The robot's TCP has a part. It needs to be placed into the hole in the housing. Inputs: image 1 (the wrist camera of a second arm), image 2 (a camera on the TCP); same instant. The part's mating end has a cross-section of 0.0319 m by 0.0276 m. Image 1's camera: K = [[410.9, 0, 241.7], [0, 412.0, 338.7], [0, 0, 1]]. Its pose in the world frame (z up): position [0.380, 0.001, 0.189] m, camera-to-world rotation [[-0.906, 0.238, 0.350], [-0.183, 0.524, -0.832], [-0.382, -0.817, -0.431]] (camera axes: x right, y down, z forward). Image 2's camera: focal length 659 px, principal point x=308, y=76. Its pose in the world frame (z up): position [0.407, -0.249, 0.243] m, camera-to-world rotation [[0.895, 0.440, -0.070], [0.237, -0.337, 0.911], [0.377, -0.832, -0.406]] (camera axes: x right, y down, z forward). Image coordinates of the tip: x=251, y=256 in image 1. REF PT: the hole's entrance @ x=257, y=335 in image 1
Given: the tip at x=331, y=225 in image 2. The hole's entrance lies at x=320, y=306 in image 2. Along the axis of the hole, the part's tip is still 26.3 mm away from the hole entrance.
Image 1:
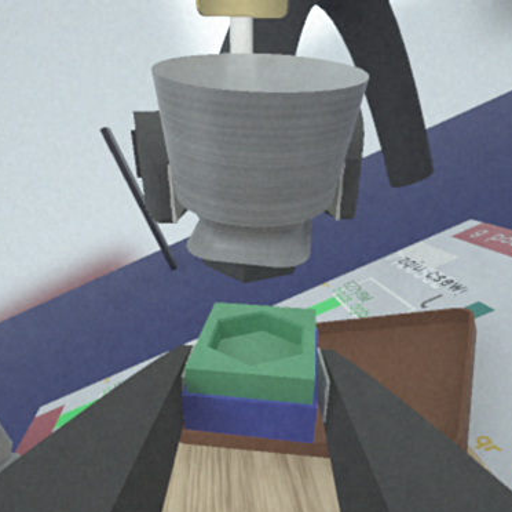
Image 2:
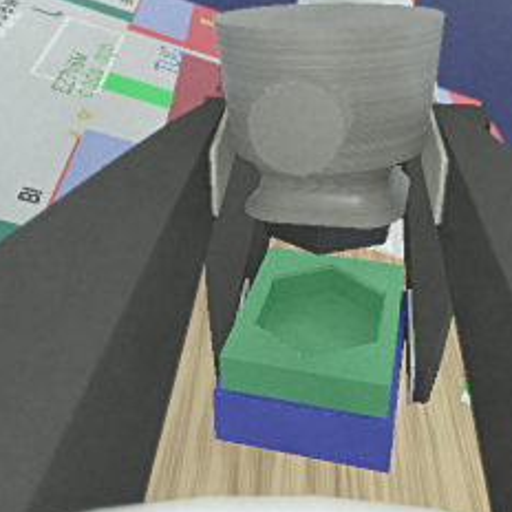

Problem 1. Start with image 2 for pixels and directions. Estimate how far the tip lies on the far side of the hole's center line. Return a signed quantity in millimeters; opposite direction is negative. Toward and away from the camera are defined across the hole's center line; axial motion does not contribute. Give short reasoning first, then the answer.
Image 2: tip at x=331, y=225, hole at x=320, y=306
Image 1: tip at x=251, y=256, hole at x=257, y=335
Let g be the gap along the axis, d the offset away from image 2's camera, and s the offset to the right in image 2
s ≈ 2.1 mm
In image 2 it looks 17.8 mm out along the axis: 0.77 g + 0.64 d = 17.8
In image 1 it looks 24.3 mm out along the axis: 0.85 g - 0.52 d - 0.03 s = 24.3
Solving: g = 26.3 mm, d = -3.8 mm
Answer: -3.8
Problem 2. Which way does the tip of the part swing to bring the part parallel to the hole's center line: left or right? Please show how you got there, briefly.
Tip at x=331, y=225
30 mm back along its center line: x=329, y=100
If it were straight, that would be at x=334, y=107
The difference has a component of 4.7 px left
At about 4.55 px/mm, that's 4.7 / 4.55 = 1.0 mm
Its back end leans asin(1.0 / 30) = 2° that way, so its tip points right
Answer: left
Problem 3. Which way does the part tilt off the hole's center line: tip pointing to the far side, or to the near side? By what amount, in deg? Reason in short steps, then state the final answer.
If it were straight, the part would be seen about 57° from end-on
It's seen about 66° from end-on
Its back end leans 66 - 57 = 9° to the far side, so its tip points to the near side
Answer: 9° to the near side
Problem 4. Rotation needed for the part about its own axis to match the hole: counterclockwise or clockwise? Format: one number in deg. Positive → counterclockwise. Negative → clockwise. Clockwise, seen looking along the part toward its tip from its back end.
0
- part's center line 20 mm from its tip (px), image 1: x=254, y=193
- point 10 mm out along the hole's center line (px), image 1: x=257, y=308
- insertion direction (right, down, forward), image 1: [0.01, 0.85, 0.53]
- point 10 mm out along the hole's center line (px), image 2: x=321, y=273
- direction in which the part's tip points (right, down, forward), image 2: [0.02, 0.98, 0.20]
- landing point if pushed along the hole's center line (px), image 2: x=329, y=317
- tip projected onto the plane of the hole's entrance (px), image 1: x=251, y=329
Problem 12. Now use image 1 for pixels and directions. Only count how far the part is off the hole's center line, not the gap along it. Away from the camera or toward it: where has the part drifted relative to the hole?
Away from it
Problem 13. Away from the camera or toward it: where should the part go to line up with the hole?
Toward it
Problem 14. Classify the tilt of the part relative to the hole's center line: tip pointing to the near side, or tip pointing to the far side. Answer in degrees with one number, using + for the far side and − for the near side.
9
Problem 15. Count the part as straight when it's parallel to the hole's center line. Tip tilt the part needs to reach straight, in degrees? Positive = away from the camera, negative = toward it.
-9°
